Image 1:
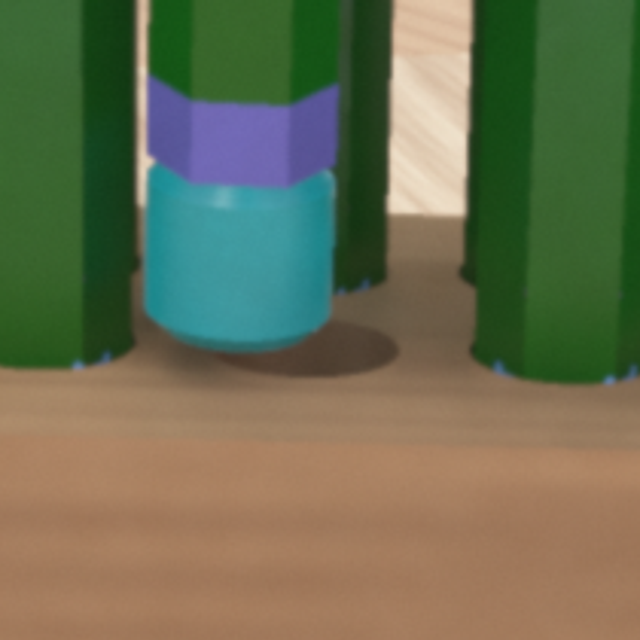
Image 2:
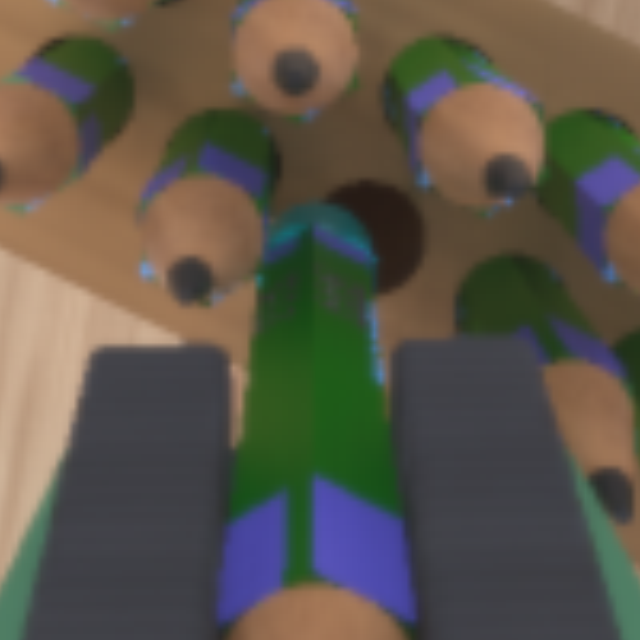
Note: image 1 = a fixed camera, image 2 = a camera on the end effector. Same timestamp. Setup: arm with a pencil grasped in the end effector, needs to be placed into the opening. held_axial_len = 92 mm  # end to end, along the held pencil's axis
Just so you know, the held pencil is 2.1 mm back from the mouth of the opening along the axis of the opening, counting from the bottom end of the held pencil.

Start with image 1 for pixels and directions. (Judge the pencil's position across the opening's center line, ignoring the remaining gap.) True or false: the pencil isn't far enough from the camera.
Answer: True

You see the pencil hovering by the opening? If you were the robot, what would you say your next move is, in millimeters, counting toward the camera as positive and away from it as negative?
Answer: -3.0 mm

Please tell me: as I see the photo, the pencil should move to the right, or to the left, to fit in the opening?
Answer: To the right

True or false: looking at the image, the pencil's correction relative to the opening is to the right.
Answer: True

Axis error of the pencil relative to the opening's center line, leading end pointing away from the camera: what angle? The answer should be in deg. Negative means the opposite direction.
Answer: +2

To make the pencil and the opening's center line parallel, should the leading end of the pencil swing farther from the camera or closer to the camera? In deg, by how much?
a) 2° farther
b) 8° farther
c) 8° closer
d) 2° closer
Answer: d
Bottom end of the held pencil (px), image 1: (237, 325)
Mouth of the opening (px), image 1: (303, 347)
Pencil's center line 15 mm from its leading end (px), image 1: (243, 50)
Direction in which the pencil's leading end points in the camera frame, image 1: [-0.08, 0.88, 0.47]
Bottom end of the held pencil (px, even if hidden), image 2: (315, 256)
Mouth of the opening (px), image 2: (367, 239)
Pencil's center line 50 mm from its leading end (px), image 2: (316, 474)
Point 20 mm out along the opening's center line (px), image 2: (378, 290)
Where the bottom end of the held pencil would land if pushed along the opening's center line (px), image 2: (314, 251)
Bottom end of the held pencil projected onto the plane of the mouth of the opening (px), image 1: (237, 363)
